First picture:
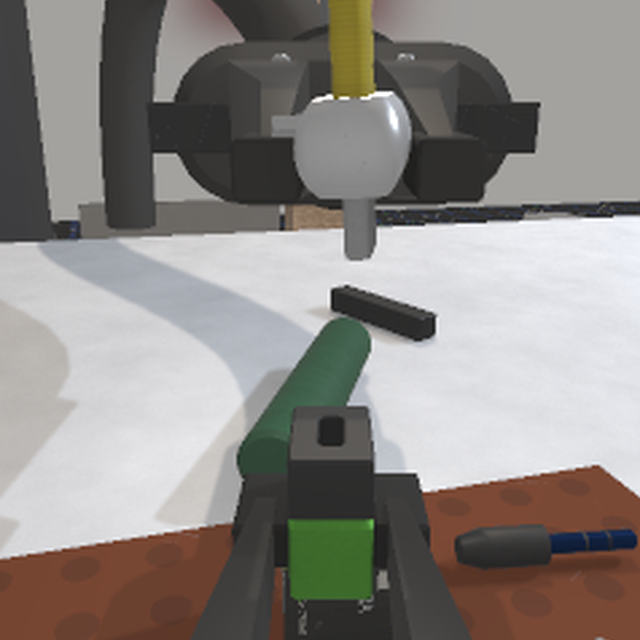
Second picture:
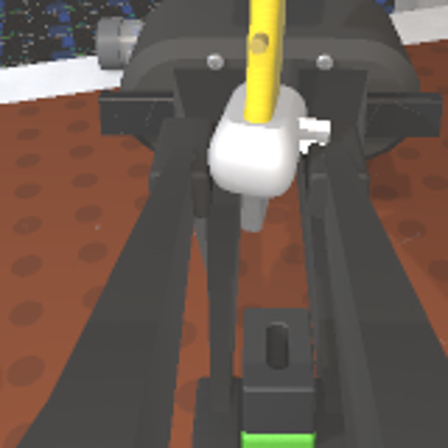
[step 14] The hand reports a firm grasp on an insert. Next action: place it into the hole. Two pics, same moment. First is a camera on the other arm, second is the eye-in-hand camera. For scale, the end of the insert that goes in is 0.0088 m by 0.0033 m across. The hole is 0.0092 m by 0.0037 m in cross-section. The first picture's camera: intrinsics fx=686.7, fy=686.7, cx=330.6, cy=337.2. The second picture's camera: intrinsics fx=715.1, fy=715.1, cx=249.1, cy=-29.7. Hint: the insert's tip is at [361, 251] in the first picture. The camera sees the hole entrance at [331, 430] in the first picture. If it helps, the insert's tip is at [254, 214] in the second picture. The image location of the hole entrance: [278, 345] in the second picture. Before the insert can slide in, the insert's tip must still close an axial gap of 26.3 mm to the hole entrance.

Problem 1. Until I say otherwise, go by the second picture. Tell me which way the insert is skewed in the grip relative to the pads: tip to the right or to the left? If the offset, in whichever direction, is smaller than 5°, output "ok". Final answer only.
ok

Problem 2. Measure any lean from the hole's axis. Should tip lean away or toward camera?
away

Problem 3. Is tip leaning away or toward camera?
toward

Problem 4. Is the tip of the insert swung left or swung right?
It's swung left.

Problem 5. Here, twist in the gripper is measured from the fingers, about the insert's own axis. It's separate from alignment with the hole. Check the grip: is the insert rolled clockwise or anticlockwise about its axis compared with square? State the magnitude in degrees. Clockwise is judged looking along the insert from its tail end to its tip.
clockwise, 9.7°
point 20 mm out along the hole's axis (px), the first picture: [331, 297]
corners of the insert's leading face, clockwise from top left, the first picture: [353, 244], [376, 243], [369, 260], [344, 260]
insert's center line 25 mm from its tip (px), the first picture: [352, 46]
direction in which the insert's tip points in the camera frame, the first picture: [0.06, 0.93, 0.36]
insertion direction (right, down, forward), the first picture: [0.00, 0.94, 0.34]
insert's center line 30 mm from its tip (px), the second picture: [266, 38]
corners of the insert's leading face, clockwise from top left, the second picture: [249, 197], [268, 200], [260, 232], [239, 229]
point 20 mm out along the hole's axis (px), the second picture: [279, 247]
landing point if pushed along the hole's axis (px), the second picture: [254, 345]
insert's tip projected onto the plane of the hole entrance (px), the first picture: [358, 430]
